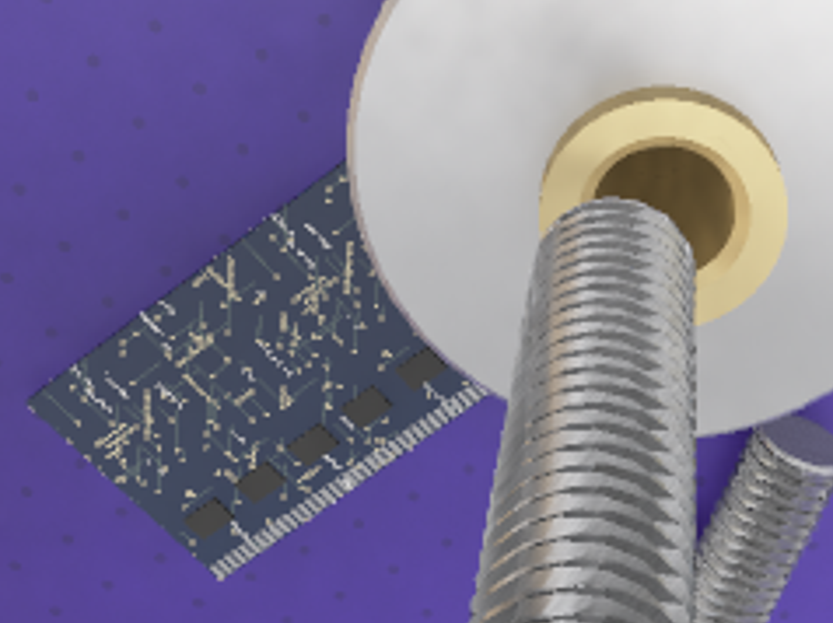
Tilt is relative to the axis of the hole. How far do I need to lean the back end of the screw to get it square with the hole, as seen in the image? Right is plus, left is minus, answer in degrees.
4°
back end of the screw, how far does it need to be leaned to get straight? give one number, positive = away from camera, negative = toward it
-5°
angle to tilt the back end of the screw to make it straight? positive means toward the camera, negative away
+5°
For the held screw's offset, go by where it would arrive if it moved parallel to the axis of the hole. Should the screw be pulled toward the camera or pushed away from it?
pushed
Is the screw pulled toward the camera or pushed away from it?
pulled
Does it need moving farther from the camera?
Yes.
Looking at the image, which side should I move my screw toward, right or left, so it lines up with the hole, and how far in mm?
Right, 7.1 mm
